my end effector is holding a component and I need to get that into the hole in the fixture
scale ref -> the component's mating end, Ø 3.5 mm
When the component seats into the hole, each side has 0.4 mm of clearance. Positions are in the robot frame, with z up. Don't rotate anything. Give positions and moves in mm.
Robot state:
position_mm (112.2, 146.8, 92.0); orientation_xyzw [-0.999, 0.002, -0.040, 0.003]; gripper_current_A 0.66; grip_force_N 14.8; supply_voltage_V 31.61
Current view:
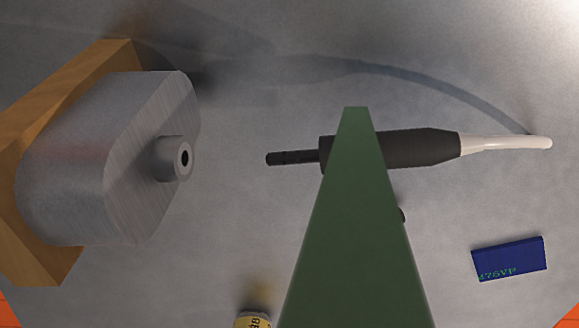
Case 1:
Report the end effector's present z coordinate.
92.0 mm
